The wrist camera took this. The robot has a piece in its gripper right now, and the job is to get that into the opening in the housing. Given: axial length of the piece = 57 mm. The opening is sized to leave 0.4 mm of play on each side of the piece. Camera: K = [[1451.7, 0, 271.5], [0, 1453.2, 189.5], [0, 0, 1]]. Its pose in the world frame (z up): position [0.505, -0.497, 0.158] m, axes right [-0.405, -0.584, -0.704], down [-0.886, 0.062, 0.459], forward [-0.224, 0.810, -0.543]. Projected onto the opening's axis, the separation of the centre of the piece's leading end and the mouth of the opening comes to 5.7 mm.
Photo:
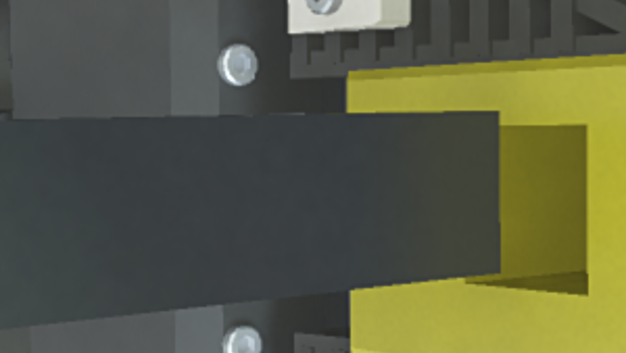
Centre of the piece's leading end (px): [444, 189]
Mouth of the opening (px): [522, 207]
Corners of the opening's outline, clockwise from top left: [463, 126], [587, 124], [588, 296], [464, 283]
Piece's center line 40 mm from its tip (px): [58, 213]
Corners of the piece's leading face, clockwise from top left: [391, 111], [499, 110], [500, 273], [393, 261]
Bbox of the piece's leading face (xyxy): [391, 110, 500, 273]
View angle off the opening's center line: 42°
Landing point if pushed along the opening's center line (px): [486, 187]
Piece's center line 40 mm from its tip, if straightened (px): [66, 208]
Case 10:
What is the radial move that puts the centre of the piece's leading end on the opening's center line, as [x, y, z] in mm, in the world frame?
[-2.0, -4.4, 0.8]
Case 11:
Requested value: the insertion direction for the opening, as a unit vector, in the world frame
[-0.42, 0.04, -0.90]
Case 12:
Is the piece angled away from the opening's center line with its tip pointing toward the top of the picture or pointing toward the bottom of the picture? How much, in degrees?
0°
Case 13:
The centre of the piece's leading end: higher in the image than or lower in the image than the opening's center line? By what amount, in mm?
Higher, 2.1 mm
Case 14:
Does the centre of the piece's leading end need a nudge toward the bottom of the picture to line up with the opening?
Yes
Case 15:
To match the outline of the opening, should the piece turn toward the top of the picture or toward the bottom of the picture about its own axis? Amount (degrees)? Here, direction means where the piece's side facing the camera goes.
Up, 1°
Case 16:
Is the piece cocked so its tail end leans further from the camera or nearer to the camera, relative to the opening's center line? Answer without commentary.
Further
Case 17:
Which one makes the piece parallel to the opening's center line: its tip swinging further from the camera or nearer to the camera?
Further
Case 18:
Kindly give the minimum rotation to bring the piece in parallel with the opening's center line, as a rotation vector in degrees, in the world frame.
[2, 0, -1]
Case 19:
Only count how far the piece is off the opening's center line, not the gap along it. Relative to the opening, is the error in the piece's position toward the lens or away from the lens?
Away from the lens
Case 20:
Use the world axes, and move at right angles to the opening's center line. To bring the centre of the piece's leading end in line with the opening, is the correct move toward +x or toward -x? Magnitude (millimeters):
-x, 2.0 mm
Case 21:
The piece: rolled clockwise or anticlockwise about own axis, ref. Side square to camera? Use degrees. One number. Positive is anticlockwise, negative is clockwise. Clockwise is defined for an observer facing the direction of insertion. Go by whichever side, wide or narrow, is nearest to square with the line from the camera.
-4
